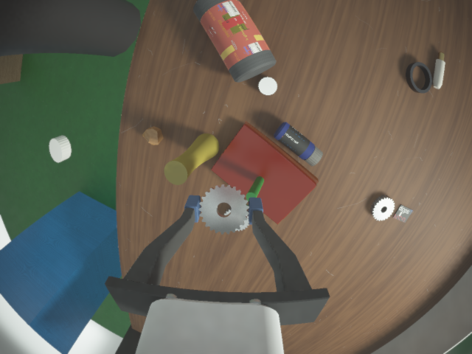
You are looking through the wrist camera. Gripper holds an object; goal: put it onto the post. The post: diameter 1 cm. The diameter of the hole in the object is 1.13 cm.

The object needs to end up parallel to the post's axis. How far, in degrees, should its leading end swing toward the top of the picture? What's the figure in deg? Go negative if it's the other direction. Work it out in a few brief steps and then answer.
Leading end at [224, 208]
10 mm back along its center line: [223, 210]
If it were straight, that would be at [220, 213]
The difference has a component of 3.7 px toward the top of the picture
At about 1.19 px/mm, that's 3.7 / 1.19 = 3.1 mm
Its rear end leans asin(3.1 / 10) = 18° that way, so its leading end points toward the bottom of the picture
=> 18
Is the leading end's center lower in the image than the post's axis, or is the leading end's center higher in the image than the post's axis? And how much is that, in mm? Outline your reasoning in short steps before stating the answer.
Leading end at [224, 208], post at [250, 197]
Gap along the axis ≈ 38.1 mm
Pushed straight on, it lands at [237, 191]
Its miss has a component of 4.4 px toward the top of the picture
Scale that way ≈ 0.97 px/mm
Offset = 4.4 / 0.97 = 4.5 mm
=> higher, 4.5 mm
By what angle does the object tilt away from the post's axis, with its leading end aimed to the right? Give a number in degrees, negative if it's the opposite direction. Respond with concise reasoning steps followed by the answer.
Leading end at [224, 208]
10 mm back along its center line: [223, 210]
If it were straight, that would be at [220, 213]
The difference has a component of 3.3 px to the right
At about 1.27 px/mm, that's 3.3 / 1.27 = 2.6 mm
Its rear end leans asin(2.6 / 10) = 15° that way, so its leading end points to the left
=> -15
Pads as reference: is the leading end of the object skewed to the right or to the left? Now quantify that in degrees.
0 degrees
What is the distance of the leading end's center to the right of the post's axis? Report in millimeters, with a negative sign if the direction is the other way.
-13.6
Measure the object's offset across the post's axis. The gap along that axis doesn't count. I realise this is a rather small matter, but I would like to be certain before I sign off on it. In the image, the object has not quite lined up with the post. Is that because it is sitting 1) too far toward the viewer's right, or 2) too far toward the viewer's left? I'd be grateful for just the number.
2
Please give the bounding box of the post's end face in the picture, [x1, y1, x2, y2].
[245, 192, 256, 202]
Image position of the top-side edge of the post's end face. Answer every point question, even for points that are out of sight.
[251, 192]
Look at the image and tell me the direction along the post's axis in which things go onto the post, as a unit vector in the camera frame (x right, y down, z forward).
[0.27, -0.31, 0.91]
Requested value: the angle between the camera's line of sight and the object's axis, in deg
8 degrees
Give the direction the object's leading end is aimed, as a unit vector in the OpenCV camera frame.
[0.00, -0.01, 1.00]
